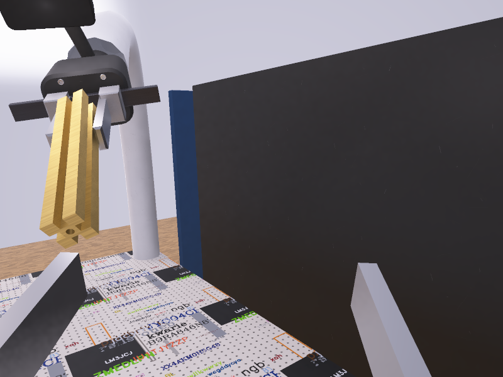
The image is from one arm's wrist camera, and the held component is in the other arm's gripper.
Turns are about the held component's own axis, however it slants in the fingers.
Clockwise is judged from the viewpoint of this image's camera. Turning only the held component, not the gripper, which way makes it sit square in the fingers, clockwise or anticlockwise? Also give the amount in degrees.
17.8 deg clockwise
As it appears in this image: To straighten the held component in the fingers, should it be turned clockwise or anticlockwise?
clockwise
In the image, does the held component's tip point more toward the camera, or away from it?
toward
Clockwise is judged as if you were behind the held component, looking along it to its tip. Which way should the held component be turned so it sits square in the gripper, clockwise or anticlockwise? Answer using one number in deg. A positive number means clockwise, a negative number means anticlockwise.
-17.8
